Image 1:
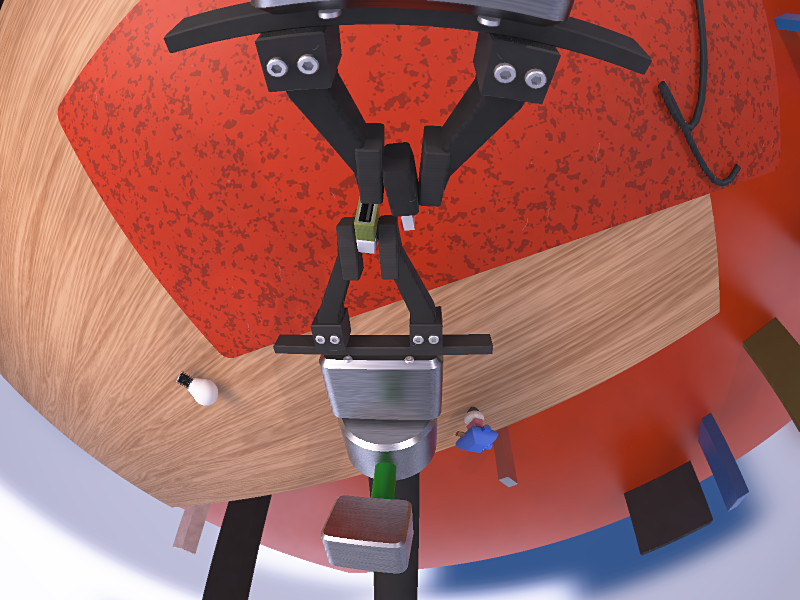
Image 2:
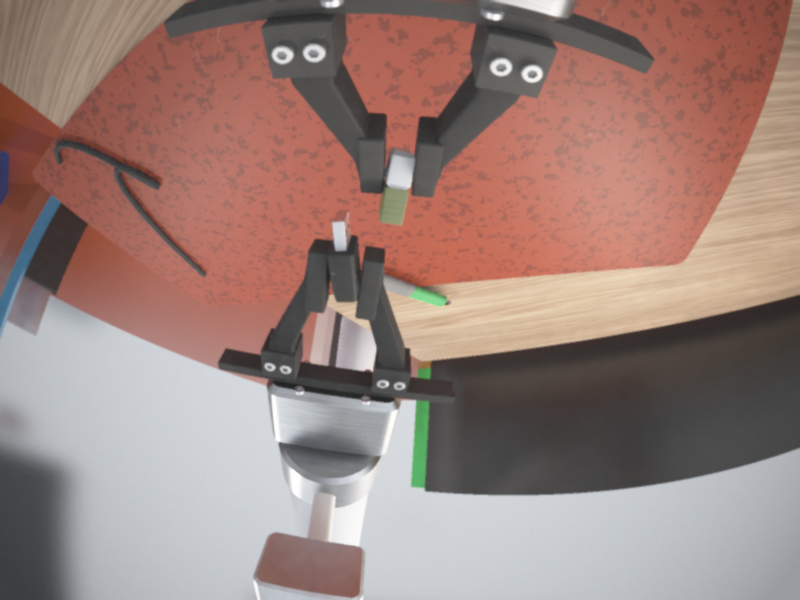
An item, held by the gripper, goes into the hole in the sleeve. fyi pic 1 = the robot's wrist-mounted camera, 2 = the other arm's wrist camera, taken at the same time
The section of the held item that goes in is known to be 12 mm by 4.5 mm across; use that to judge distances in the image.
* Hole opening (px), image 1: [366, 209]
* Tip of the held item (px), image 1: [409, 219]
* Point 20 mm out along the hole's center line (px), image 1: [364, 180]
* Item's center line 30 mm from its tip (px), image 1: [398, 166]
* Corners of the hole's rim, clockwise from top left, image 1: [363, 197], [375, 198], [370, 222], [358, 221]
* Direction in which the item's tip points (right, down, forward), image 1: [0.16, 0.44, 0.89]
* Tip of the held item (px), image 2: [340, 215]
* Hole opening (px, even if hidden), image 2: [389, 217]
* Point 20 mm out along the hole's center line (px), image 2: [380, 263]
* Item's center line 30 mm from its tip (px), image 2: [347, 282]
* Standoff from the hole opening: 1 mm
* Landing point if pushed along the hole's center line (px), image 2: [340, 212]
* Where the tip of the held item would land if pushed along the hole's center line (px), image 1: [409, 220]
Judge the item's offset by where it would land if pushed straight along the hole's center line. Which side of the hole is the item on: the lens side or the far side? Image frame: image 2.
the lens side
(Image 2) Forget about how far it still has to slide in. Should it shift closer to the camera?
No
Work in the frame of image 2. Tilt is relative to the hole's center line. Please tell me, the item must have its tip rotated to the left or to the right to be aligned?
To the right.
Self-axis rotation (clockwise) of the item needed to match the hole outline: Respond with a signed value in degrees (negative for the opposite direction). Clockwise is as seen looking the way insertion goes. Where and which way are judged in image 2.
4.8
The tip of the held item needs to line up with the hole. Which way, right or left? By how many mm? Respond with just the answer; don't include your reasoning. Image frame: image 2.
Right, 18 mm
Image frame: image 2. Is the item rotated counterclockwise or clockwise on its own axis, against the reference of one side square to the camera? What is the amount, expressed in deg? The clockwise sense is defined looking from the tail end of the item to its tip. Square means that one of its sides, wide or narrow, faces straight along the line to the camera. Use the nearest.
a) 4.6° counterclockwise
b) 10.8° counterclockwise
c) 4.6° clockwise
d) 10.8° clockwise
b
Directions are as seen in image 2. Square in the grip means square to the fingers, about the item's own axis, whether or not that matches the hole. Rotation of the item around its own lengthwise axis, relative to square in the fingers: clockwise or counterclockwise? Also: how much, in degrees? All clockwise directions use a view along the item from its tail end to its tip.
Clockwise, 0.1°
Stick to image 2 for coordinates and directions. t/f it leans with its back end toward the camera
false
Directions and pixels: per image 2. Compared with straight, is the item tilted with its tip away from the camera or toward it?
It's tilted with its tip toward the camera.
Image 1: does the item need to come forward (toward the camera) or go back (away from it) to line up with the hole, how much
back, 5 mm
